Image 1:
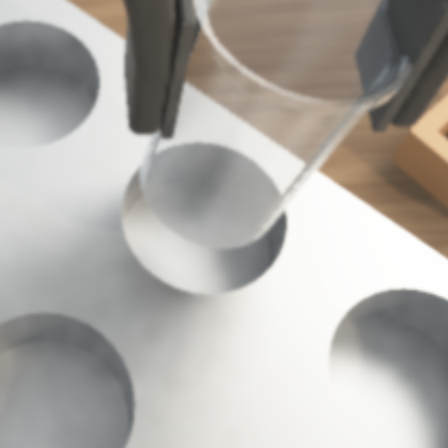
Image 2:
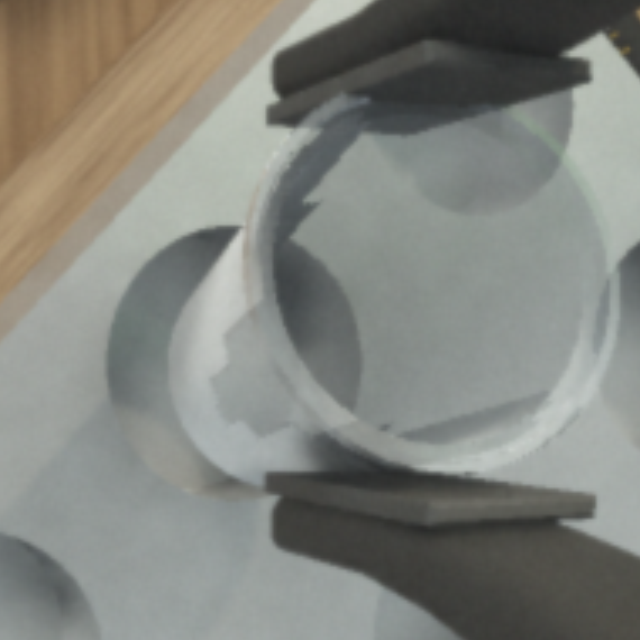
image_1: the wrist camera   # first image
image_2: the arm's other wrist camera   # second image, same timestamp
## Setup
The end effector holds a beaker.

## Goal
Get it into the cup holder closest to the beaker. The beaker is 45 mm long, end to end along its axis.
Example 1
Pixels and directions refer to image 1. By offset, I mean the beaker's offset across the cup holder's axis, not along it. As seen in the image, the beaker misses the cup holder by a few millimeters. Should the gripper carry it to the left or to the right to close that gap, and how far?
To the right, 1 mm
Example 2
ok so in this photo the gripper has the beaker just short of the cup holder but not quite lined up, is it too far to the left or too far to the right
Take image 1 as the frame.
too far to the left
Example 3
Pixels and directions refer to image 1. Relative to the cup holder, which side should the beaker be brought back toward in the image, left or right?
Right
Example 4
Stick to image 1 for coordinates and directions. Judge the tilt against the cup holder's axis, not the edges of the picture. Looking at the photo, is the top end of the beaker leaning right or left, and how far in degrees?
Right, 7.6°
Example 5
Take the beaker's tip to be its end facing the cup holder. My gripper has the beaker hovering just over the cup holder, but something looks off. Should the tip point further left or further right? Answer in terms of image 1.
Further right.
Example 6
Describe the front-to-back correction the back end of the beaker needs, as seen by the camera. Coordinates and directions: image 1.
Leaning toward the camera
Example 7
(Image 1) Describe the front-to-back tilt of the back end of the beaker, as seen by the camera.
Leaning away from the camera
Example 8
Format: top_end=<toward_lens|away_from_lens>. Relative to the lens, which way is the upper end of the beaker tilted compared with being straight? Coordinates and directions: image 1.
top_end=away_from_lens
